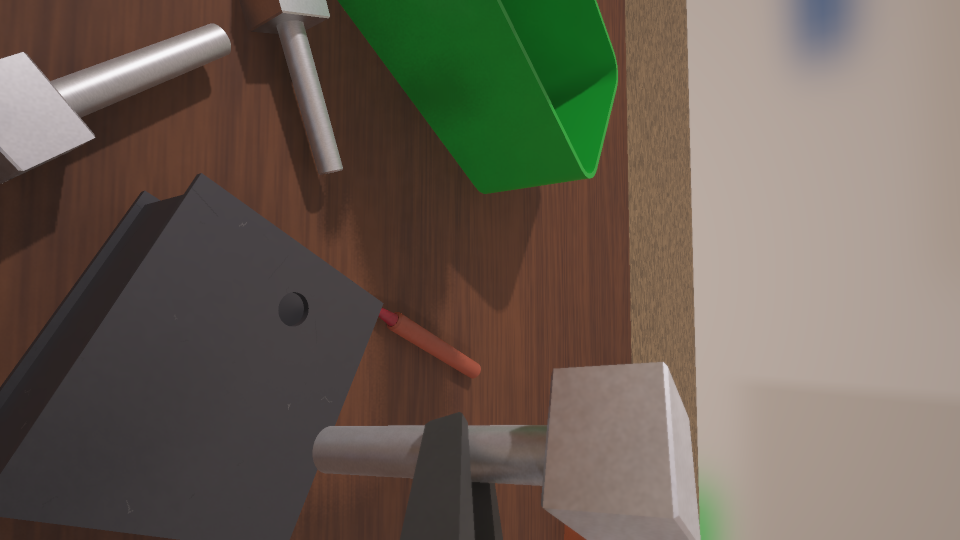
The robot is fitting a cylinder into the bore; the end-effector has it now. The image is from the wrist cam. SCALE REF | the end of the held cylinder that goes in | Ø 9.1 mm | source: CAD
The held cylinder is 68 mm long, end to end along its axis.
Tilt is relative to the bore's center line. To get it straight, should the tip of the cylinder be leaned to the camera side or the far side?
Lean it 5° to the far side.
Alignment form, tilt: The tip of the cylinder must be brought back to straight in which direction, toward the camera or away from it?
The tip must be brought back 5° away from the camera.
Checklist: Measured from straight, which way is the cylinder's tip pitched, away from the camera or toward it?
The tip is pitched 5° toward the camera.
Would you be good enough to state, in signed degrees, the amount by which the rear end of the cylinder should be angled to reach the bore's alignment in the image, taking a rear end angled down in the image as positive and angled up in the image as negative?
+9°
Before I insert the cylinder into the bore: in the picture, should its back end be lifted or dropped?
Dropped
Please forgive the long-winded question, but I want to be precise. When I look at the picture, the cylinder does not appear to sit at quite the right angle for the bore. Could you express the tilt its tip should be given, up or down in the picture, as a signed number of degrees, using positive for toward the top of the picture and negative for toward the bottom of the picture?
+9°
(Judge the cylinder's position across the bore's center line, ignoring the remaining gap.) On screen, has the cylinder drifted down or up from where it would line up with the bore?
Down
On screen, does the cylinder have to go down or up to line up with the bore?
Up
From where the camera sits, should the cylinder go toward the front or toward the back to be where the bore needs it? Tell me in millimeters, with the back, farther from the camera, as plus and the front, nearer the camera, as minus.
+9.3 mm
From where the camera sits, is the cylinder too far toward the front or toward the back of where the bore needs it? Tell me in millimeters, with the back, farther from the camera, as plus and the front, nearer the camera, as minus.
-9.3 mm
